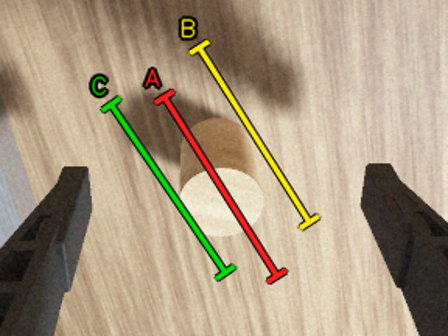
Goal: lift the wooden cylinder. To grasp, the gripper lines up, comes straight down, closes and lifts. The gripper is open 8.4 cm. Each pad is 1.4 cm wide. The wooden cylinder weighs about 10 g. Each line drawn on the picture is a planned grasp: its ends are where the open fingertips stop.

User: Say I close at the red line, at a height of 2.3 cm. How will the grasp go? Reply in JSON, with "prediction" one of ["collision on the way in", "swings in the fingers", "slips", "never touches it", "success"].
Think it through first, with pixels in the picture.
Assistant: Open fingertips: (164, 97) and (276, 275)
Way in: clear.
The fingers overlap it by 0.6 cm from their tips.
Width at the pads: 2.6 cm
Once gripped, the pads press on it head-on.
Weight: about 10 g
Center of mass: (219, 174), 0.1 cm horizontally from the middle of where it's gripped
The pads can hold that.
Answer: {"prediction": "success"}
